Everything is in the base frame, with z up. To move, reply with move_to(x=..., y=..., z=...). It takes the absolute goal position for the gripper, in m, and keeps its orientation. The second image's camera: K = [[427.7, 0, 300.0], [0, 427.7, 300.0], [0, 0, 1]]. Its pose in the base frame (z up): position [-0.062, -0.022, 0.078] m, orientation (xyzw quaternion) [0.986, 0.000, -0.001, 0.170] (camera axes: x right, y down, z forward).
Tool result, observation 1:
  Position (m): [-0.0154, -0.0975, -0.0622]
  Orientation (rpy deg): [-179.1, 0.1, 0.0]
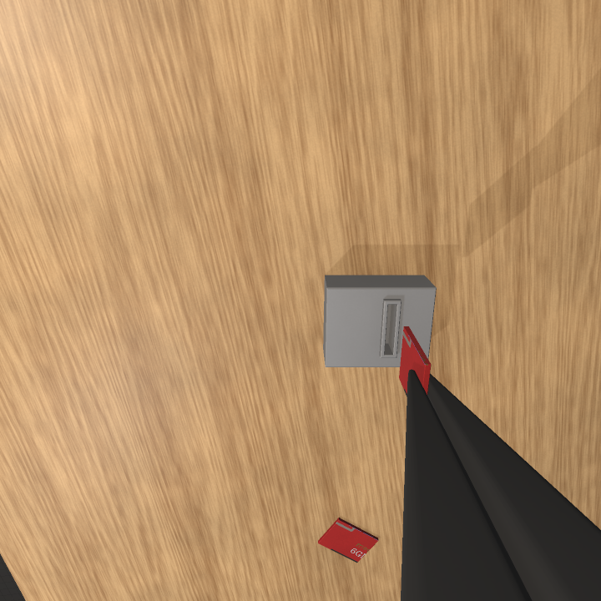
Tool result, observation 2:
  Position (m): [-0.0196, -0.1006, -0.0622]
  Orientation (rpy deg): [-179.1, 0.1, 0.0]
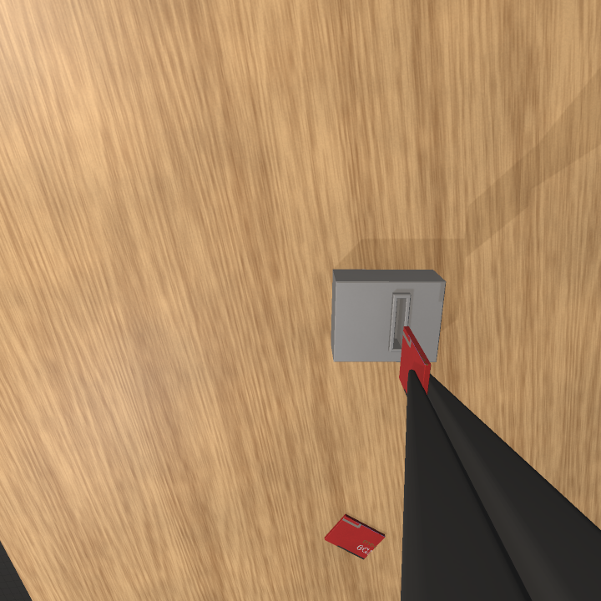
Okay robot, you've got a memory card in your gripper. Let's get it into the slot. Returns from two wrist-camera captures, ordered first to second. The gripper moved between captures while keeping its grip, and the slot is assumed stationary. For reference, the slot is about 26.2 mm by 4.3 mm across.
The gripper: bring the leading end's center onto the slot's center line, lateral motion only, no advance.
move_to(x=-0.0150, y=-0.0999, z=-0.0622)
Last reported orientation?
[-179.1, 0.1, 0.0]
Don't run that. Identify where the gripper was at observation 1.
[-0.0154, -0.0975, -0.0622]
